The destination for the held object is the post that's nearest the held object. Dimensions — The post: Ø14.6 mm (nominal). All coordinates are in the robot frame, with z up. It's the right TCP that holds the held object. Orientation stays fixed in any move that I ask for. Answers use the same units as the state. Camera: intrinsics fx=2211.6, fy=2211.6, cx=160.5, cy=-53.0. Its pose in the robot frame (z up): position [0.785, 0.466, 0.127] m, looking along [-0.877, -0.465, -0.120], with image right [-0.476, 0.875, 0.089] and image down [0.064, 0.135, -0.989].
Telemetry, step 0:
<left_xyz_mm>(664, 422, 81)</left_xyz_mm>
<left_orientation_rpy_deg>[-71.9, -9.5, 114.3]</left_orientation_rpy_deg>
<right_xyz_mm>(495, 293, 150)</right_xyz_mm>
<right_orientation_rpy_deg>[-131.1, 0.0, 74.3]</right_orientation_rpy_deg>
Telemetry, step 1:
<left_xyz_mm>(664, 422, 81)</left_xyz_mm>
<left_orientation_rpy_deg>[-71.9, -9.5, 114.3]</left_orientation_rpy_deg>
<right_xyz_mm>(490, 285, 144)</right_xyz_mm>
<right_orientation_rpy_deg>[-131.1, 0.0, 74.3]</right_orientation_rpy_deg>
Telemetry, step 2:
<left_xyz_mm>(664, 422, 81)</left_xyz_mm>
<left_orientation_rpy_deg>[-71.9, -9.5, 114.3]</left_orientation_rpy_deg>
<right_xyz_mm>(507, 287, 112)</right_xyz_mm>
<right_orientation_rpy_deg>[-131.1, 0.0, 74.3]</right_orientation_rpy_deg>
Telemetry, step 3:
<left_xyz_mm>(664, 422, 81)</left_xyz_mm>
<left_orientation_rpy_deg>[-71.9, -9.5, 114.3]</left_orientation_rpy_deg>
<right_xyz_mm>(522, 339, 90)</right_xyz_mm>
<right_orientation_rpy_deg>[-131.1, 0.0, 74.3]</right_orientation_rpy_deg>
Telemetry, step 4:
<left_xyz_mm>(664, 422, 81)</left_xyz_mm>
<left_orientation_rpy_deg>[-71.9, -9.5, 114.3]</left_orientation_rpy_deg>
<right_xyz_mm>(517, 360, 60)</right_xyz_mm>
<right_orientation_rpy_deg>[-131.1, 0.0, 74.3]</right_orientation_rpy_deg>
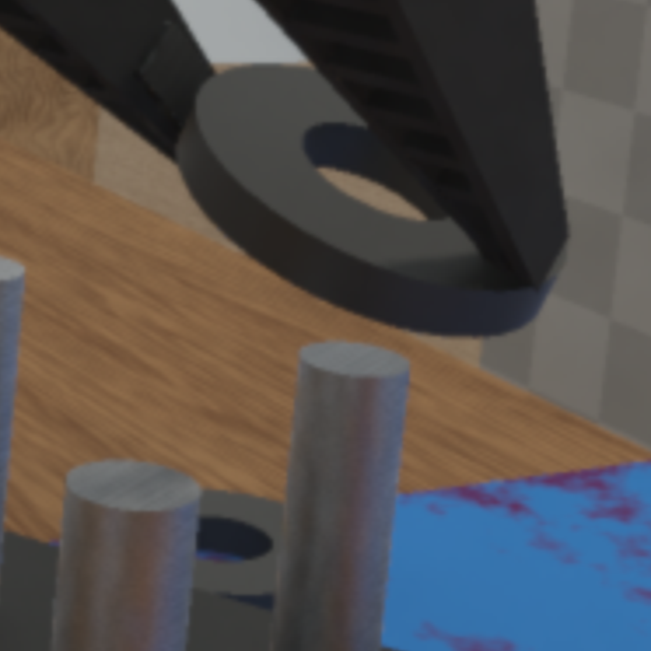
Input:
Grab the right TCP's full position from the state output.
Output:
(517, 360, 60)
